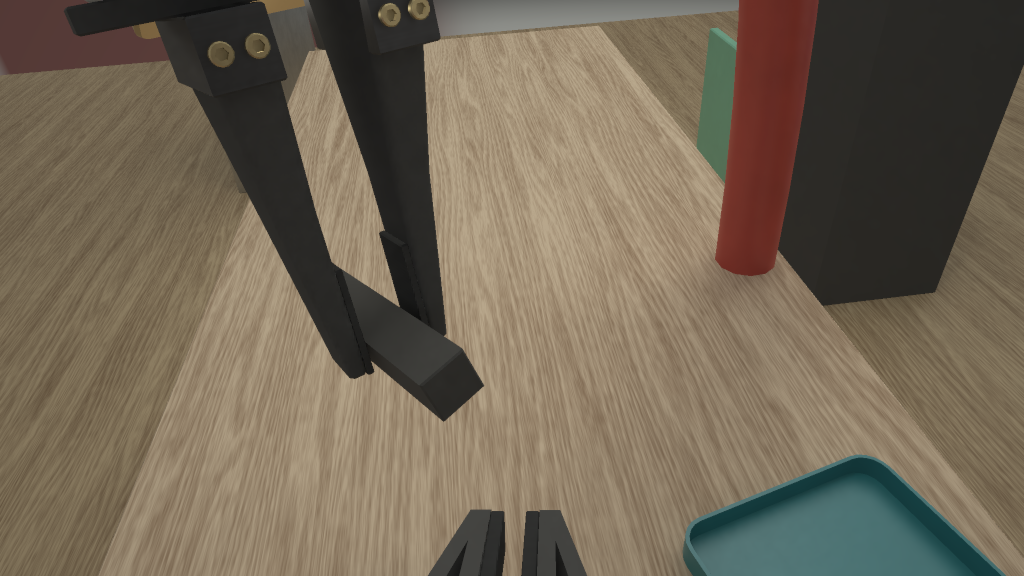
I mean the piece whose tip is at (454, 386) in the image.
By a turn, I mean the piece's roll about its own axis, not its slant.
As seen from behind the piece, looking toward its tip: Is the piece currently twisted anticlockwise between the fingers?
No
